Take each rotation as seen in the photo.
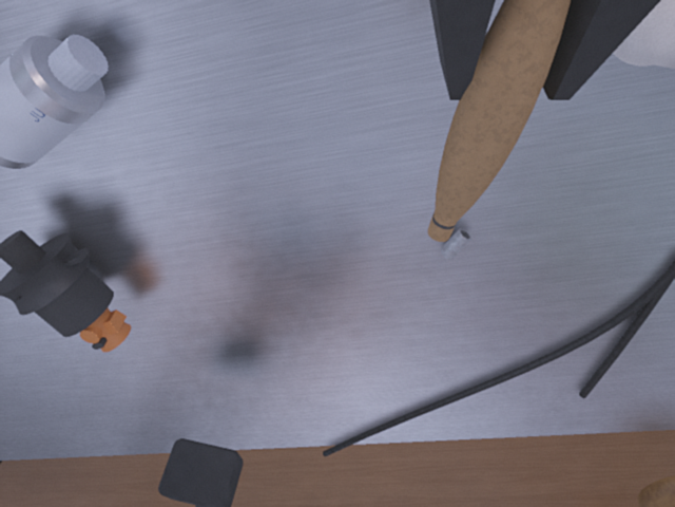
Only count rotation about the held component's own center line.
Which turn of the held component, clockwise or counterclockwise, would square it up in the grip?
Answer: Counterclockwise
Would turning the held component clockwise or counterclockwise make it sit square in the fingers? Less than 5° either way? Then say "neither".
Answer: Counterclockwise
